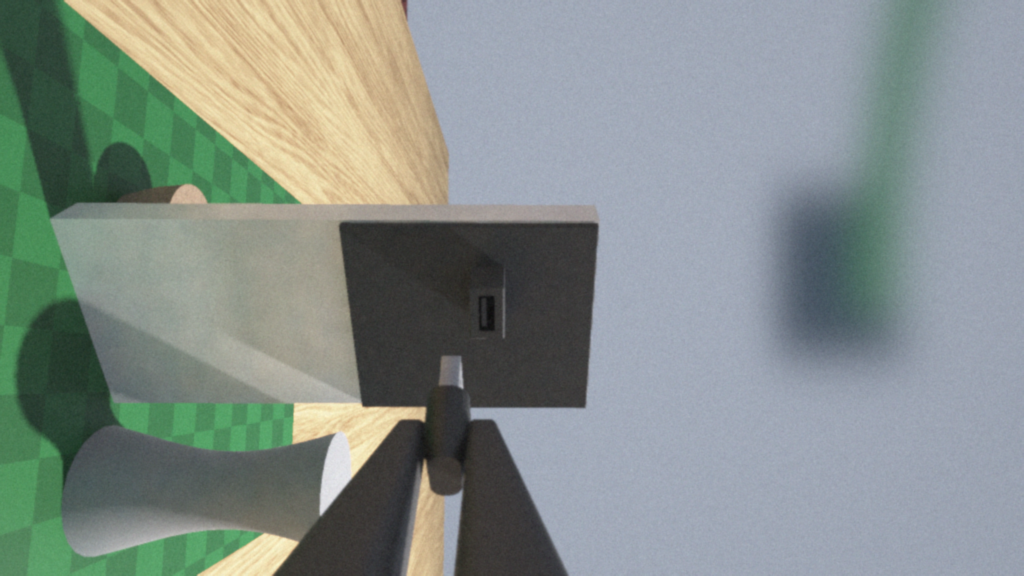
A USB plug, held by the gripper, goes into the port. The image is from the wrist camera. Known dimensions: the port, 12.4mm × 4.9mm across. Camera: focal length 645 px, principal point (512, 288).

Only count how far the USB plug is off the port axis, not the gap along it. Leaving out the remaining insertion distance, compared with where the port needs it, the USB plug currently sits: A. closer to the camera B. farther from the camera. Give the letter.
A
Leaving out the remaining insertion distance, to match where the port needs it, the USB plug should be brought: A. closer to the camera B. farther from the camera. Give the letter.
B
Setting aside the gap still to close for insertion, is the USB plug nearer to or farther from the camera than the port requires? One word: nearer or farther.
nearer
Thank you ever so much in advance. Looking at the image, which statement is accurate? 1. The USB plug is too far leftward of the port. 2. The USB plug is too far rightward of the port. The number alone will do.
1
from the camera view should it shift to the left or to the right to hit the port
to the right
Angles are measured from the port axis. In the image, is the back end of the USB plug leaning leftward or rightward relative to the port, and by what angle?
Rightward, 2°
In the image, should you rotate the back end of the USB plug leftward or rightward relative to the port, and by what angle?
Leftward, 2°
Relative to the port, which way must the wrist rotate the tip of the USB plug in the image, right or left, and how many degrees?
Right, 2 degrees
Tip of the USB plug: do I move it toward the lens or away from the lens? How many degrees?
Away from the lens, 10°
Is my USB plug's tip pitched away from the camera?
No.
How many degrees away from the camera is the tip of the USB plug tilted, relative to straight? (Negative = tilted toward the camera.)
-10°
